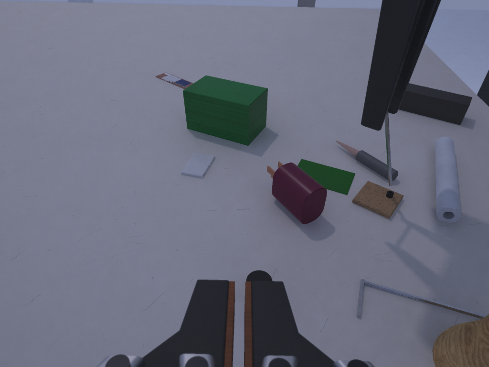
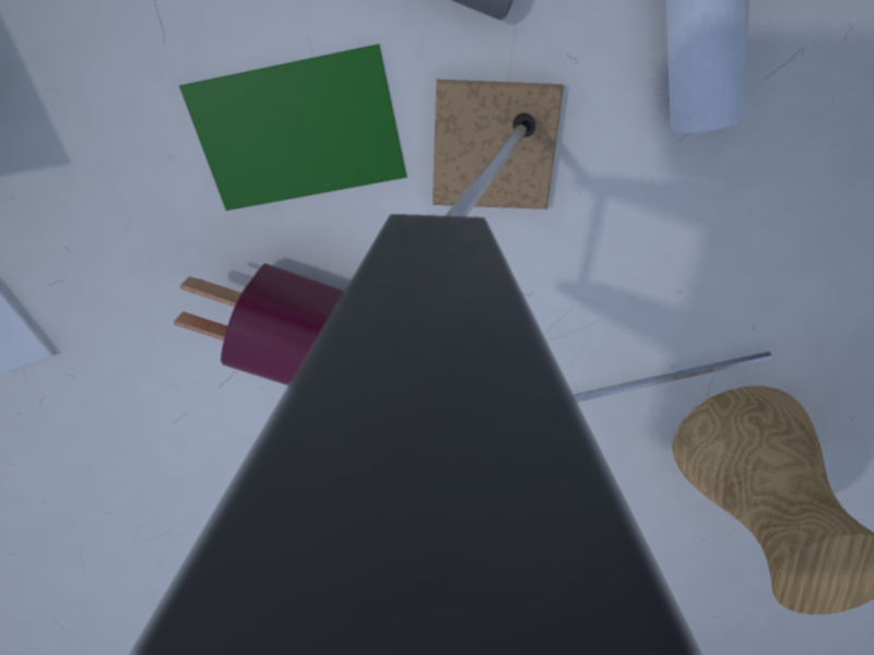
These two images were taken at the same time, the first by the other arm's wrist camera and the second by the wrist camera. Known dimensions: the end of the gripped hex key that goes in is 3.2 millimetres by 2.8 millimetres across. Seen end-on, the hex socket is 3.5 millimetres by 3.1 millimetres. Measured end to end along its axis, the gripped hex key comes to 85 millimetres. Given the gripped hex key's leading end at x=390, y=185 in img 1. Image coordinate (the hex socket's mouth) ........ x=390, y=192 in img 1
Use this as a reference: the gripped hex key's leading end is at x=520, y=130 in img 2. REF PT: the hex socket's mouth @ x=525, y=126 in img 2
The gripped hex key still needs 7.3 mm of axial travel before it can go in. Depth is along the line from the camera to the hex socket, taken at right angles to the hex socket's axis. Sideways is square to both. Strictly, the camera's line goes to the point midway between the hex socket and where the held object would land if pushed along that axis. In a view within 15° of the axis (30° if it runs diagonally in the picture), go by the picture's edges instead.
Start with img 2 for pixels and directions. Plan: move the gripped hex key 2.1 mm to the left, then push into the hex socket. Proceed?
Not yet. That move goes the wrong way. Tilt the gripped hex key's rear end 17° to the right and 4° toward the top of the picture, pivoting on its tip. Shift the gripped hex key 2.1 mm to the right. Then guide it straight in.
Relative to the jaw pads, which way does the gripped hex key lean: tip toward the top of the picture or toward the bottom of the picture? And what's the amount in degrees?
Up, 5°
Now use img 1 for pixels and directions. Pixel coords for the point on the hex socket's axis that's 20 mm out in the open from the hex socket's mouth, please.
x=396, y=175
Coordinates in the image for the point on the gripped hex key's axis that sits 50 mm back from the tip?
x=387, y=137
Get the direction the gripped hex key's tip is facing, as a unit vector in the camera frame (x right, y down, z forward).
[0.28, 0.81, 0.52]
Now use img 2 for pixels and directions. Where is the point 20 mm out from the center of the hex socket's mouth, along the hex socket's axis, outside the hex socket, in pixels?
x=535, y=139
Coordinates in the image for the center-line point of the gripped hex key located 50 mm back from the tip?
x=474, y=192
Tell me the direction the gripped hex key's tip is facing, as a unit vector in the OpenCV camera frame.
[0.30, -0.52, 0.80]
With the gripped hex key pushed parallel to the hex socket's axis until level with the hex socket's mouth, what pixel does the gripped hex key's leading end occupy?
x=517, y=125
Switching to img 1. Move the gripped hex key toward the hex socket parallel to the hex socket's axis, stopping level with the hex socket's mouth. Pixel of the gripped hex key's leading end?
x=388, y=191
